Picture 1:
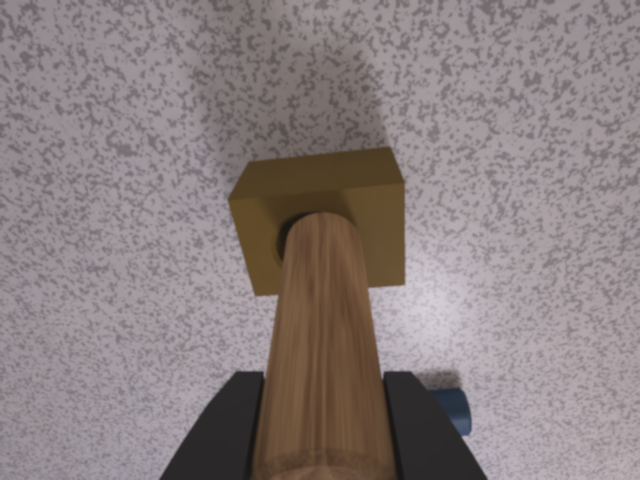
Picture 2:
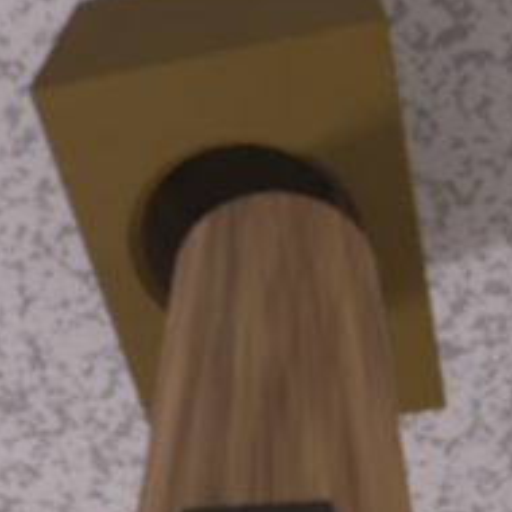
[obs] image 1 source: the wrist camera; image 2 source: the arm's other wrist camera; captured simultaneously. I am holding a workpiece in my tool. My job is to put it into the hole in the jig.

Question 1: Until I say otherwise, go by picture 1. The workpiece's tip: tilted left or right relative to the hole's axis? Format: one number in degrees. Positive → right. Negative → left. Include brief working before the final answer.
Tip at (323,242)
50 mm back along its center line: (323,341)
If it were straight, that would be at (318,340)
The difference has a component of 5.0 px right
At about 3.6 px/mm, that's 5.0 / 3.6 = 1.4 mm
Its rear end leans asin(1.4 / 50) = 2° that way, so its tip points left
Answer: -2
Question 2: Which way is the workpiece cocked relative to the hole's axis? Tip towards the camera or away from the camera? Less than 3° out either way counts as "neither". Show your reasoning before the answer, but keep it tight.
If it were straight, the workpiece would be seen about 33° from end-on
It's seen about 34° from end-on
Its rear end leans 34 - 33 = 1° away from the camera, so its tip points towards the camera
Answer: neither
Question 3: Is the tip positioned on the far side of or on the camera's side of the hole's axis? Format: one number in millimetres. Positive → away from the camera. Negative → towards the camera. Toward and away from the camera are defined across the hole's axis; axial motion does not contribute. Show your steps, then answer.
Picture 1: tip at (323,242), hole at (312,248)
Picture 2: tip at (275,273), hole at (245,244)
Let g be the gap along the axis, d the offset away from picture 1's camera, and s the offset to the right in picture 1
s ≈ 4.1 mm
In picture 1 it looks -2.9 mm out along the axis: 0.56 g + 0.83 d - 0.02 s = -2.9
In picture 2 it looks 4.6 mm across the axis (right is positive): -1.0 d + 0.07 s = 4.6
Solving: g = 1.4 mm, d = -4.3 mm
Answer: -4.3
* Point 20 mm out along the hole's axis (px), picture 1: (309,280)
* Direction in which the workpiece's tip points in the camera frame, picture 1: [0.00, -0.53, 0.85]
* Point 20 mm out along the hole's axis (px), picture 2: (241,323)
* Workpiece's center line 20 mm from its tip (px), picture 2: (275,359)
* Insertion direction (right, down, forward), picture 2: [-0.01, -0.51, 0.86]
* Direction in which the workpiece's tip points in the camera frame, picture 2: [0.00, -0.53, 0.85]
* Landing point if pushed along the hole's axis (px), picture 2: (275,267)
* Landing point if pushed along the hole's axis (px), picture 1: (323,240)
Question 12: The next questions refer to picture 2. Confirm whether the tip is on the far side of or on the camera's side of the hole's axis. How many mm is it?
3.9 mm to the far side
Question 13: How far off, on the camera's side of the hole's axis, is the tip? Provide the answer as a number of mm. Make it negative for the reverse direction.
-3.9
